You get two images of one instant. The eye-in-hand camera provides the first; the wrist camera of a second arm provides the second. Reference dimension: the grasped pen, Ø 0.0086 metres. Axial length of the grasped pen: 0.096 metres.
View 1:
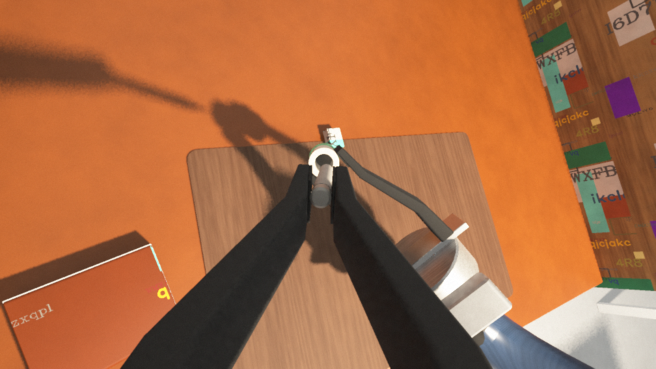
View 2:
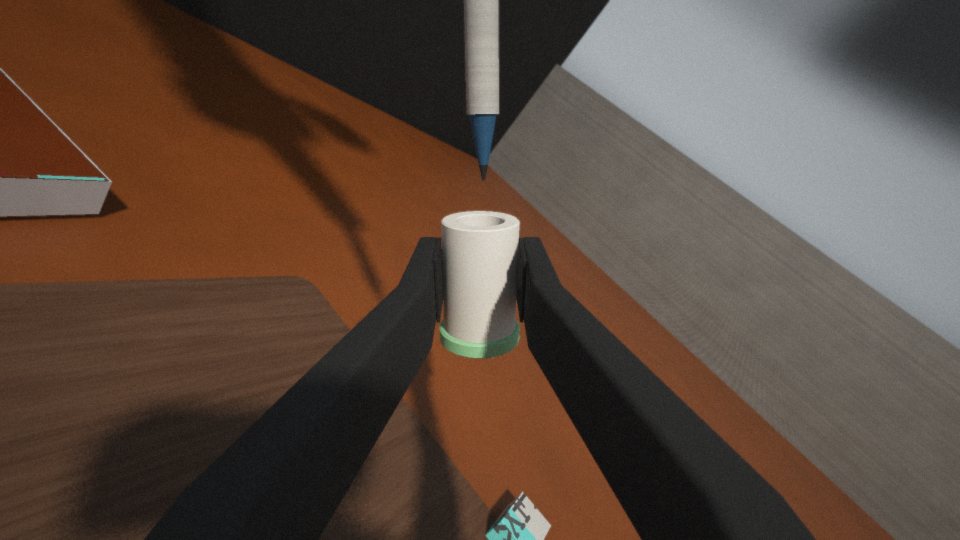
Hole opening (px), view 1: (323, 163)
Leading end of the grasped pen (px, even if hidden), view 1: (327, 167)
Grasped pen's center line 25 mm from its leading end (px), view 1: (325, 172)
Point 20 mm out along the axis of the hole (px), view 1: (323, 166)
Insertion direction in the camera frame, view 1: [-0.01, -0.19, 0.98]
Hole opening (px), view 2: (480, 219)
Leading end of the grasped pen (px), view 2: (483, 180)
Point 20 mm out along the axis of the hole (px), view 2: (481, 150)
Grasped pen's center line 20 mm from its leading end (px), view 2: (482, 104)
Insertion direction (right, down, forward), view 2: [-0.01, 0.93, 0.36]
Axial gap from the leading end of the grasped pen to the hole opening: 12.1 mm
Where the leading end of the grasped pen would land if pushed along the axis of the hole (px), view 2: (483, 222)
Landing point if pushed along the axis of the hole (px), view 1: (326, 165)
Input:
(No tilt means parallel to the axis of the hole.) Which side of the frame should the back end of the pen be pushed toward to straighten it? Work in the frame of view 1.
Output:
Right
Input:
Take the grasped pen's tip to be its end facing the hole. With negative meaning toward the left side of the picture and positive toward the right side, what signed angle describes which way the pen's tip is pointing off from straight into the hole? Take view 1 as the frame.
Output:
+2°
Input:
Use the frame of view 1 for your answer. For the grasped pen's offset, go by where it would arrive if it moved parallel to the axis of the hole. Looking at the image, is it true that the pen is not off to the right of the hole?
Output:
No
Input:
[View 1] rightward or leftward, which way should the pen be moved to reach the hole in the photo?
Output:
leftward
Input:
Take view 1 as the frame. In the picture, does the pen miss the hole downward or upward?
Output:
It misses downward in the picture.
